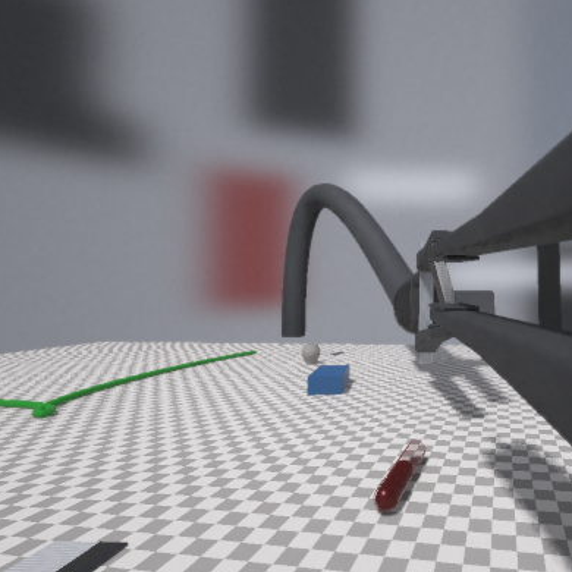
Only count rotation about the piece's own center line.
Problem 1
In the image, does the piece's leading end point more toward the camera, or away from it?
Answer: Away

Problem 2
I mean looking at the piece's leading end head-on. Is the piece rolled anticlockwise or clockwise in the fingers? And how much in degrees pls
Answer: Clockwise, 16°

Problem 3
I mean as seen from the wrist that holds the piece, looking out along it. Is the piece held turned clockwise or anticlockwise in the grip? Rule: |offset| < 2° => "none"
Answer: Anticlockwise
